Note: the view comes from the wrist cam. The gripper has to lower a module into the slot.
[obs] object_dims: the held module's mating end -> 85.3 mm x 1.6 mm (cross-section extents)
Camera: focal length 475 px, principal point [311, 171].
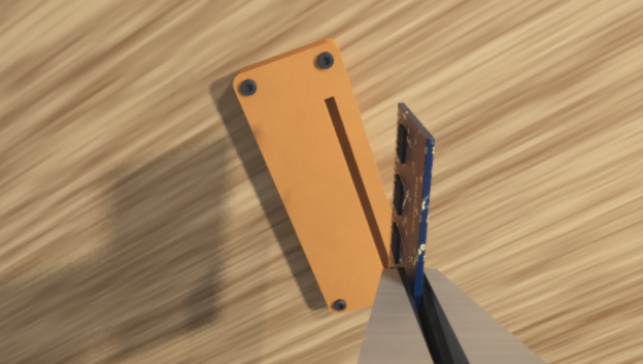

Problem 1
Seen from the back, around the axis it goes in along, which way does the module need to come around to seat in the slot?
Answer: Counterclockwise
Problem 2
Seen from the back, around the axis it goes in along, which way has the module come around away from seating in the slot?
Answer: Clockwise
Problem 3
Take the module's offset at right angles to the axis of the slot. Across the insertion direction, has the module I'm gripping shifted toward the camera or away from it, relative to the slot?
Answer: It has shifted toward the camera.
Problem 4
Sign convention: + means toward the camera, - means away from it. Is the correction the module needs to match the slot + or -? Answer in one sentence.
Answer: The correction is -.
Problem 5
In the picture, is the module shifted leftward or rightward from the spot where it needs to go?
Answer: It's shifted rightward.
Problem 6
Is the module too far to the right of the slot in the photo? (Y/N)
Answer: Y
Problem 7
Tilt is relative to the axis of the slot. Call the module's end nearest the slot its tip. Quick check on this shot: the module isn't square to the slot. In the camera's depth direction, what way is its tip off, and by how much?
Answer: Away from the camera, 8°
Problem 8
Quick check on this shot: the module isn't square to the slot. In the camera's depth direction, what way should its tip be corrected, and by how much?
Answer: Toward the camera, 8°
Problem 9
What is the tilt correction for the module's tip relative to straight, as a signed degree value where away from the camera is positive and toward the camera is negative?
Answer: -8°
